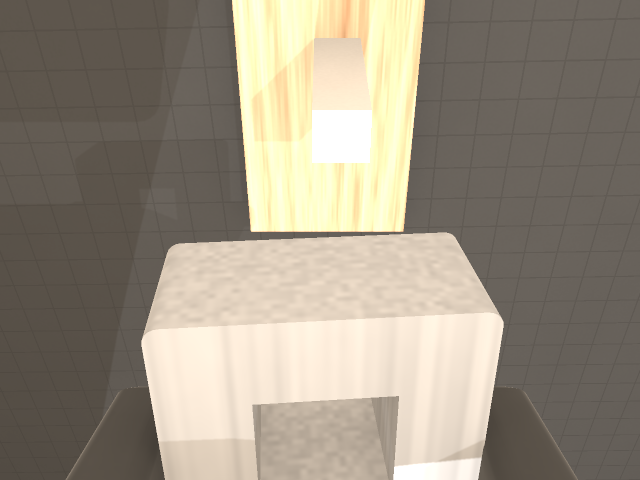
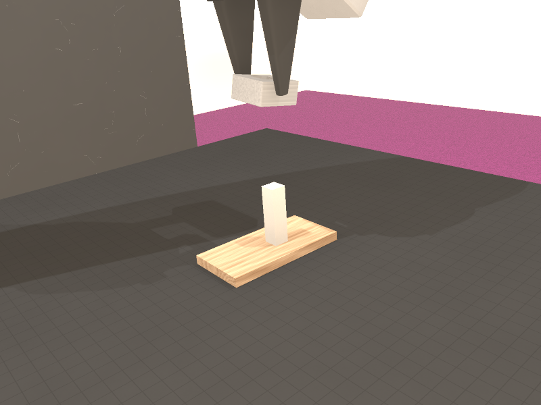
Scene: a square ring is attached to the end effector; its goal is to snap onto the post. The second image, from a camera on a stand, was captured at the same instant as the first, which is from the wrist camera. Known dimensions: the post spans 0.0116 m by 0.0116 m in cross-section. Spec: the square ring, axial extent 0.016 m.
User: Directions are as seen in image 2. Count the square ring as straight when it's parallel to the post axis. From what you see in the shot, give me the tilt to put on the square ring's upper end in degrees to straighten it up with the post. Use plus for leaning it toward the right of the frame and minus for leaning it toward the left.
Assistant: -9°

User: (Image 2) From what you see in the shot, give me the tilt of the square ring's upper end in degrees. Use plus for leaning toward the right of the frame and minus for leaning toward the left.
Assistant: 9°

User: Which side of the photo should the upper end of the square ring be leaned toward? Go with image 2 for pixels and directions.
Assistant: The left.

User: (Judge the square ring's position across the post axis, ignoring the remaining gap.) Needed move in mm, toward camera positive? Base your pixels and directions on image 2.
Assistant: 4 mm

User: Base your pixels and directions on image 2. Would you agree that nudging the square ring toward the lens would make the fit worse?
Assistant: No

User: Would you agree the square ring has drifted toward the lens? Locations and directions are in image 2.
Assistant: No

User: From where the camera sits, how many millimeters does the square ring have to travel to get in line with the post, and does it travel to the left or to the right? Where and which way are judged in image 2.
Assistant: 3 mm, to the right

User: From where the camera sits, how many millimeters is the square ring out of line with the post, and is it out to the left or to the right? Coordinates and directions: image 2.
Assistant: 3 mm, to the left

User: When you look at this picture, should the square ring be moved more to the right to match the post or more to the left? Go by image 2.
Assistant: right
